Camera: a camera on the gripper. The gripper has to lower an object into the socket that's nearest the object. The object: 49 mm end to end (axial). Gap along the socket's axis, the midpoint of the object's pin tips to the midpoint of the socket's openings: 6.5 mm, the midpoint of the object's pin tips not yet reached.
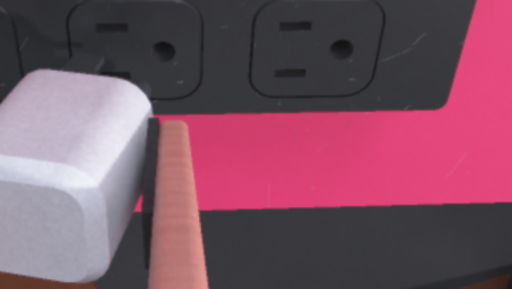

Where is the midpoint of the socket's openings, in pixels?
x=136, y=52
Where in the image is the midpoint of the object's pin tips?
x=114, y=85
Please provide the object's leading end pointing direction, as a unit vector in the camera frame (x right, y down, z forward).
[0.19, -0.51, 0.84]
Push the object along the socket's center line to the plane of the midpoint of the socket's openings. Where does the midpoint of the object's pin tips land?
x=116, y=68
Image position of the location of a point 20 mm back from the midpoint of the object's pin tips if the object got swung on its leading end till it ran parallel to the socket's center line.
x=110, y=146
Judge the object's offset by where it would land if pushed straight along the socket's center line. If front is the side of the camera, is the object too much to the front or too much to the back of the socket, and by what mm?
Too much to the back, 5 mm.
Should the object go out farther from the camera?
No
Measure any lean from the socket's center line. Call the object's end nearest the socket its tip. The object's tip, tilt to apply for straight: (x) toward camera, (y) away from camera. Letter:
x
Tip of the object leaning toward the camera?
No
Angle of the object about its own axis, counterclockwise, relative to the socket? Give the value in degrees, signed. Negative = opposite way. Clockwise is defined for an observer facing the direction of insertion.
+1
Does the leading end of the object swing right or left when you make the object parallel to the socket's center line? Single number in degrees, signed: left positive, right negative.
+15
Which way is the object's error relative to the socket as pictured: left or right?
Left
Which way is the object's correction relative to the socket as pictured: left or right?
Right
